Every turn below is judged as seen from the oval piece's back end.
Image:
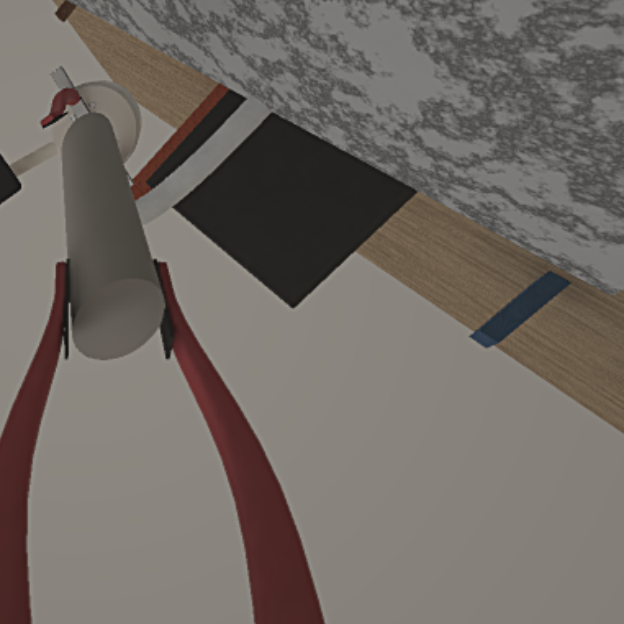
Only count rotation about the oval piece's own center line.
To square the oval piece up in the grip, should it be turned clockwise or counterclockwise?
counterclockwise
